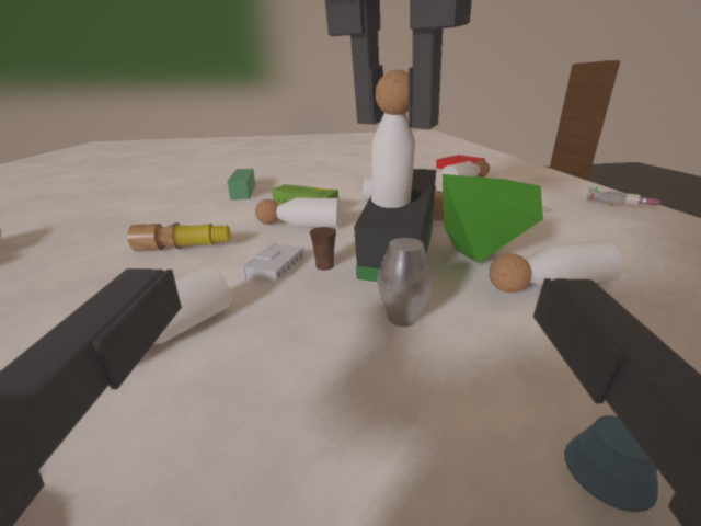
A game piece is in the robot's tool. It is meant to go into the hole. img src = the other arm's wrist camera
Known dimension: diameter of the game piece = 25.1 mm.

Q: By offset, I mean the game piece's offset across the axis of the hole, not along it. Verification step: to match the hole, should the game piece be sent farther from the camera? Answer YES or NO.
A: YES

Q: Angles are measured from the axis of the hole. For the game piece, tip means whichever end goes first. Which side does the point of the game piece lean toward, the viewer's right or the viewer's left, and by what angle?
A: The viewer's left, 3.1°

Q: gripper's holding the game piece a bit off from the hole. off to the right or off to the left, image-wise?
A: to the left

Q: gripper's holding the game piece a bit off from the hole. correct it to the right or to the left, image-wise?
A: to the right
